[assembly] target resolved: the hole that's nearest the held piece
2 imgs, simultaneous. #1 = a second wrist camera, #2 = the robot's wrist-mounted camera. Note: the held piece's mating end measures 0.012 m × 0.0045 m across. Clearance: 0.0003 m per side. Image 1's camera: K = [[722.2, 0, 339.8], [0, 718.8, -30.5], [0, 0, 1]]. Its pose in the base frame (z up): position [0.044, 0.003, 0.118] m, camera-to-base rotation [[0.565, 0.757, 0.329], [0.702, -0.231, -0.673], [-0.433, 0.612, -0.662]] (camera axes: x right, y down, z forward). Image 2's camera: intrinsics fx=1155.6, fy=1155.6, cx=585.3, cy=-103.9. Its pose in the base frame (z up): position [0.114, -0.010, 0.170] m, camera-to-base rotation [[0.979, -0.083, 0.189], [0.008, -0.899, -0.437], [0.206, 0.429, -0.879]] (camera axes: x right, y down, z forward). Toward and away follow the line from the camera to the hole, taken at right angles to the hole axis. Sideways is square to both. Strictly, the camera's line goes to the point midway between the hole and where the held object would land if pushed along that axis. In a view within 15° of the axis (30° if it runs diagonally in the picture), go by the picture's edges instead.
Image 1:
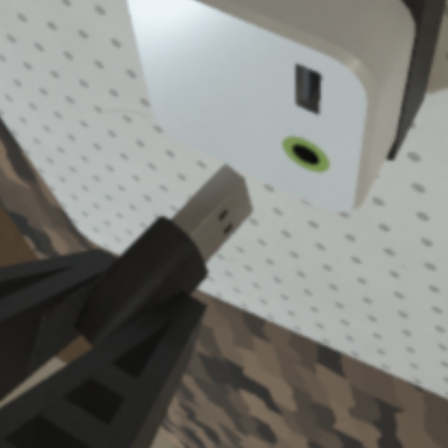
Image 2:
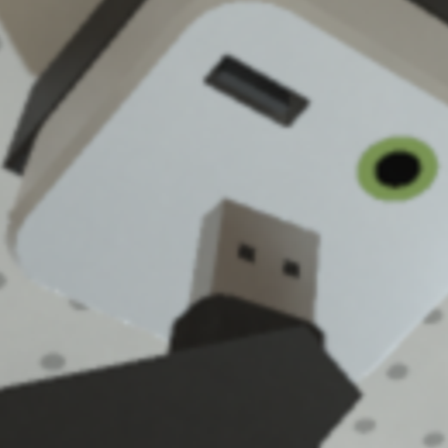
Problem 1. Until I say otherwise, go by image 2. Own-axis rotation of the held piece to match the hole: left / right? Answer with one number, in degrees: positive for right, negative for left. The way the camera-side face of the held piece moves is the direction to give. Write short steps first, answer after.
Across its tip, its midline runs from [212, 206] to [310, 242]
Matched to the hole, that would run from [213, 205] to [308, 243]
So it's rolled about 2° left
So: 2

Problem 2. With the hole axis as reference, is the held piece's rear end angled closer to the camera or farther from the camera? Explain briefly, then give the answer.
Tip at [262, 225]
10 mm back along its center line: [253, 309]
If it were straight, that would be at [258, 293]
The difference has a component of 18.2 px farther from the camera
At about 7.61 px/mm, that's 18.2 / 7.61 = 2.4 mm
Its rear end leans asin(2.4 / 10) = 14° that way, so its tip points closer to the camera
So: Farther

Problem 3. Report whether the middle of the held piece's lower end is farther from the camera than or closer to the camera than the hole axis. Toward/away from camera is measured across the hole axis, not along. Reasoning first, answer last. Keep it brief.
Image 2: tip at [262, 225], hole at [257, 91]
Image 1: tip at [240, 187], hole at [307, 89]
Let g be the gap along the axis, d the offset away from image 2's camera, and s the offset to the right in image 2
s ≈ 1.5 mm
In image 2 it looks 14.1 mm out along the axis: 0.57 g + 0.82 d - 0.01 s = 14.1
In image 1 it looks 19.1 mm out along the axis: 0.85 g + 0.41 d + 0.34 s = 19.1
Solving: g = 20.4 mm, d = 3.0 mm
So: Farther

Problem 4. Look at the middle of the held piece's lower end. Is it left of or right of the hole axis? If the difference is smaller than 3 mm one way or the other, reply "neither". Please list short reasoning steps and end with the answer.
Tip at [262, 225], hole at [257, 91]
Gap along the axis ≈ 20.6 mm
Pushed straight in, it lands at [269, 111]
Its miss has a component of 12.7 px right
Scale that way ≈ 8.47 px/mm
Offset = 12.7 / 8.47 = 1.5 mm
So: neither
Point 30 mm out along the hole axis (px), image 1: [216, 232]
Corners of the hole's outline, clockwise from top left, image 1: [295, 62], [321, 73], [319, 115], [295, 105]
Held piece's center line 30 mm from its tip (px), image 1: [92, 343]
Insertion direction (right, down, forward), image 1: [0.43, -0.61, 0.66]
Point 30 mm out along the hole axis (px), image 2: [244, 267]
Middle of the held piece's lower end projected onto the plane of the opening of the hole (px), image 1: [299, 95]

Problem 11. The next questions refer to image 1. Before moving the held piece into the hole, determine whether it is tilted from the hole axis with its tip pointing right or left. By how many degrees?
Right, 11 deg

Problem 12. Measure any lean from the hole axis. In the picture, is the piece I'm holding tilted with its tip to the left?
No
